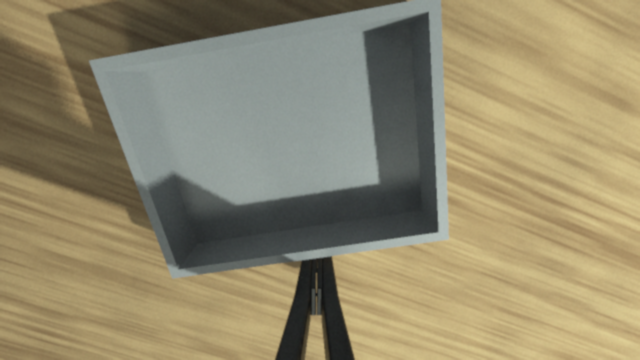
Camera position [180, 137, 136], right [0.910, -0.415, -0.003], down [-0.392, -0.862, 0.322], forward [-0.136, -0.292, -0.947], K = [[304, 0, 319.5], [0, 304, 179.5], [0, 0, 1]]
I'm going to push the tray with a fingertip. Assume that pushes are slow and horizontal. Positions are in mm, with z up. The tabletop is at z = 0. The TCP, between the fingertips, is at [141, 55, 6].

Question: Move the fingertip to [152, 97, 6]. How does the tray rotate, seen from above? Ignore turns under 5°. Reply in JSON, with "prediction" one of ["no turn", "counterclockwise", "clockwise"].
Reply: {"prediction": "no turn"}

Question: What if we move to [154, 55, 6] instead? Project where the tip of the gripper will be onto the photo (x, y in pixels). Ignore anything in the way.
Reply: [342, 256]
